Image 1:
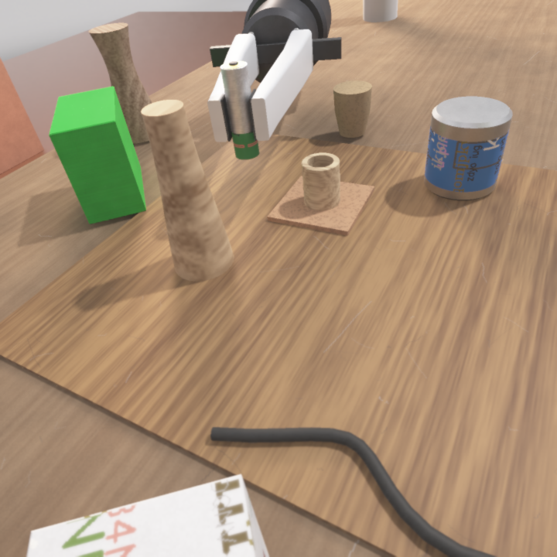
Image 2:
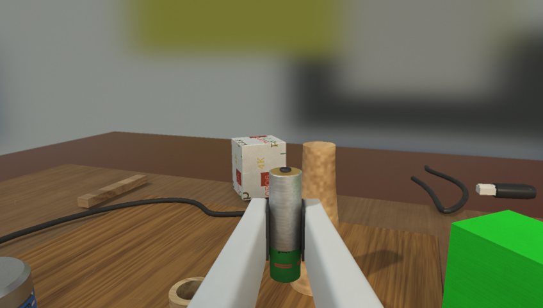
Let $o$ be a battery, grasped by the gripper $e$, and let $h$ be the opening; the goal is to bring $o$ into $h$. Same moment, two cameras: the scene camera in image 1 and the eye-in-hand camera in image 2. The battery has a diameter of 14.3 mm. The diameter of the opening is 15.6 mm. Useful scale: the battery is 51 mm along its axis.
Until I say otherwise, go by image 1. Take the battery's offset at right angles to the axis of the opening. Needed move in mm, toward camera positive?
5.2 mm

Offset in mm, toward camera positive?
-5.2 mm

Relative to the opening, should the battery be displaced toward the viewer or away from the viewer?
Toward the viewer

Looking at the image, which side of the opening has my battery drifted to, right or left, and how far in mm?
Left, 42.3 mm

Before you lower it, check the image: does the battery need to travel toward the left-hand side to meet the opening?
No

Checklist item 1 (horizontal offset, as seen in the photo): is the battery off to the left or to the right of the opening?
Left
